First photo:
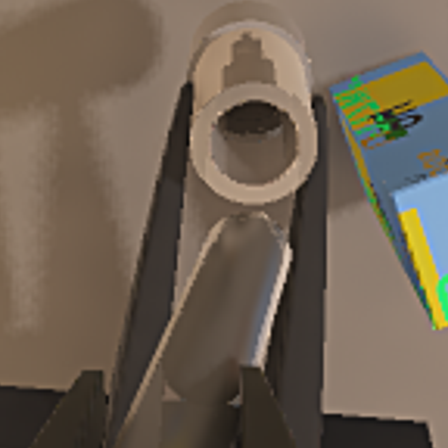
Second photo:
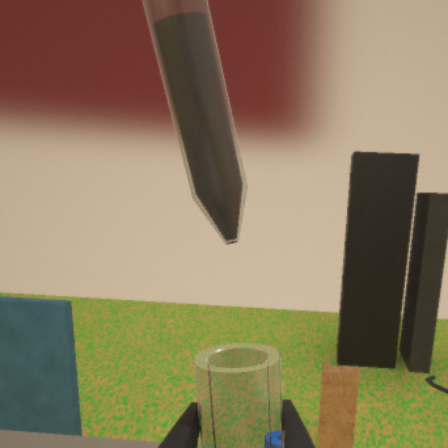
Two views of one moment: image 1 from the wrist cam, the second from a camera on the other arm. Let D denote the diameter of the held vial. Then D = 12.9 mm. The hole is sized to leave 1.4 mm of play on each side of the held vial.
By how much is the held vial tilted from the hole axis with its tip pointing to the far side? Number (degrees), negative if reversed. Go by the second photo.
1

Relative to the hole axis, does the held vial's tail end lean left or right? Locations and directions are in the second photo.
Left

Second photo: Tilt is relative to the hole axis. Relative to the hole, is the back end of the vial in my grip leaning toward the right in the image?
No

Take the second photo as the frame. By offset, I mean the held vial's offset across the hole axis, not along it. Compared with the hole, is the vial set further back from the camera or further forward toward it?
Further forward

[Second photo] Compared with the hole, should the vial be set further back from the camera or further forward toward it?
Further back
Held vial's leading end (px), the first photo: [259, 221]
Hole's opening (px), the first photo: [254, 144]
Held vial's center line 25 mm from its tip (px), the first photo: [232, 293]
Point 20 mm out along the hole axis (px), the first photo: [257, 185]
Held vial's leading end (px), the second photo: [232, 242]
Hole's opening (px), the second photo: [237, 356]
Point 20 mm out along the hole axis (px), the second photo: [233, 280]
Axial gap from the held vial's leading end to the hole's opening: 29.6 mm
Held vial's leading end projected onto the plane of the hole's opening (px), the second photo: [238, 359]
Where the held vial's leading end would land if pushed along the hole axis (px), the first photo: [254, 156]

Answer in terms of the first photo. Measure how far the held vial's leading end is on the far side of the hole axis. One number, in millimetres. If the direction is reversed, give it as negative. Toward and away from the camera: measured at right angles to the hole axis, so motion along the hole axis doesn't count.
2.3
